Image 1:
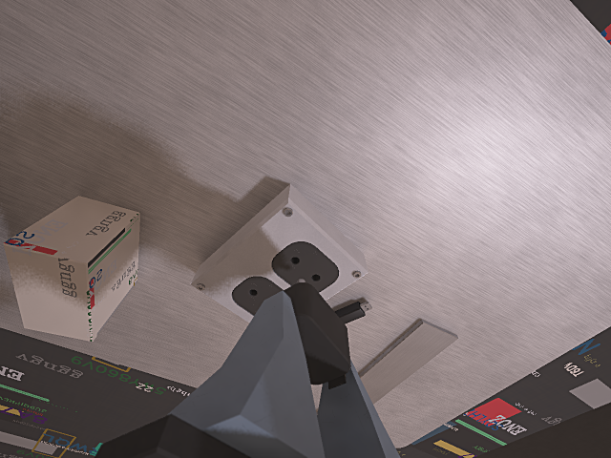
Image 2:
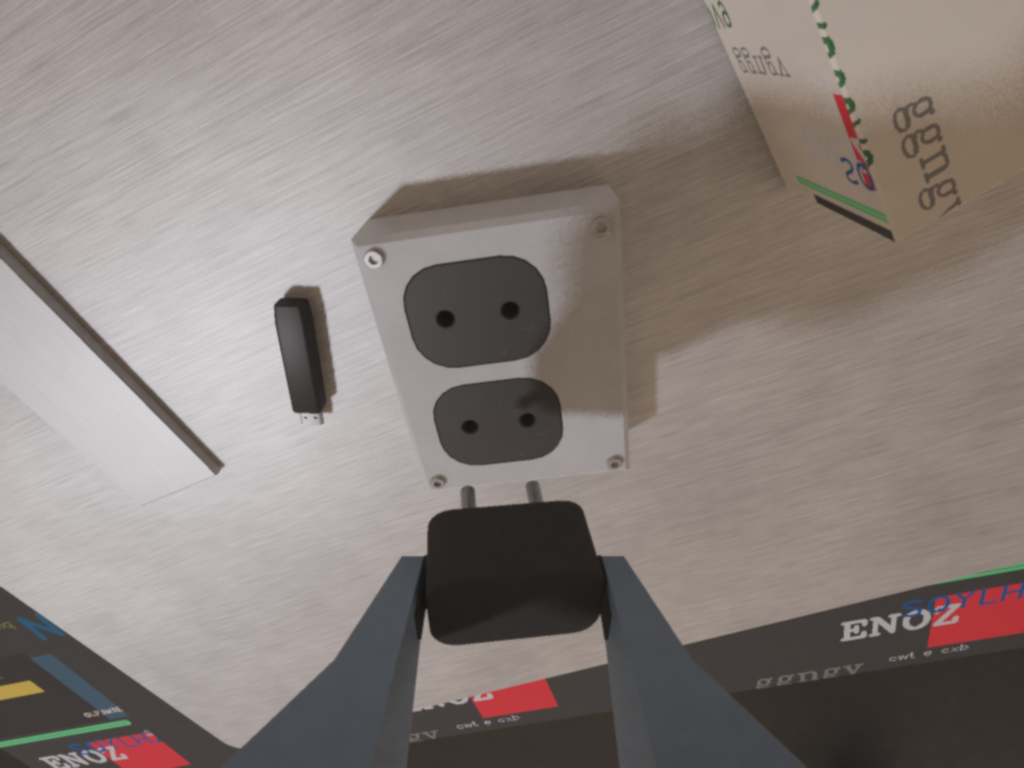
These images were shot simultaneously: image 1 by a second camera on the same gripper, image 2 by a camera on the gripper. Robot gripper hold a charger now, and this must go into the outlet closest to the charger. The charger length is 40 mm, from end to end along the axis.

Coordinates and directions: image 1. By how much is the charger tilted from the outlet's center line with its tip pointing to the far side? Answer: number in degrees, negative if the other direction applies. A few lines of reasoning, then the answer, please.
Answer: If it were straight, the charger would be seen about 44° from end-on
It's seen about 38° from end-on
Its rear end leans 44 - 38 = 6° to the near side, so its tip points to the far side
Final answer: 6
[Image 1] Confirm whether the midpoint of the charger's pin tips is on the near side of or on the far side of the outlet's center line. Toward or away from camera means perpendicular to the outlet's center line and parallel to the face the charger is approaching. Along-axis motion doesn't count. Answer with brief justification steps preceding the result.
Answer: Image 1: tip at (311, 293), outlet at (305, 269)
Image 2: tip at (500, 487), outlet at (498, 423)
Let g be the gap along the axis, d the offset away from image 1's camera, and s the offset to the right in image 1
s ≈ 3.4 mm
In image 1 it looks 13.1 mm out along the axis: 0.64 g + 0.77 d - 0.01 s = 13.1
In image 2 it looks 18.4 mm out along the axis: 0.59 g - 0.44 d + 0.68 s = 18.4
Solving: g = 24.7 mm, d = -3.5 mm
Final answer: Near side
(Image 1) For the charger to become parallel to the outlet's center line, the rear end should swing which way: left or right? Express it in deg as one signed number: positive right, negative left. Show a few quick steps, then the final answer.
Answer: Tip at (311, 293)
30 mm back along its center line: (309, 334)
If it were straight, that would be at (311, 339)
The difference has a component of 2.8 px left
At about 2.17 px/mm, that's 2.8 / 2.17 = 1.3 mm
Its rear end leans asin(1.3 / 30) = 2° that way, so its tip points right
Final answer: 2
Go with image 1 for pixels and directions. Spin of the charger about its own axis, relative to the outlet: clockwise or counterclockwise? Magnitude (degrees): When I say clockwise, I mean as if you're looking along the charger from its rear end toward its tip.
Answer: Clockwise, 8 deg
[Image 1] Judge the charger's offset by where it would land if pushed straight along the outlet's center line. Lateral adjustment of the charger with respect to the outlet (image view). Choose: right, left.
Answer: Left
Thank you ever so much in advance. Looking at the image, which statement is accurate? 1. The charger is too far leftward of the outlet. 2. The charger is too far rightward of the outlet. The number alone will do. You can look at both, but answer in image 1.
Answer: 2
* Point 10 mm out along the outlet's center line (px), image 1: (305, 280)
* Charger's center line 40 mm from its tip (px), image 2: (516, 610)
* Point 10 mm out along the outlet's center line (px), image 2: (498, 442)
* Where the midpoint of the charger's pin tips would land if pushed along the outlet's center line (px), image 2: (501, 435)
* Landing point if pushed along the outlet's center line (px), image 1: (311, 265)
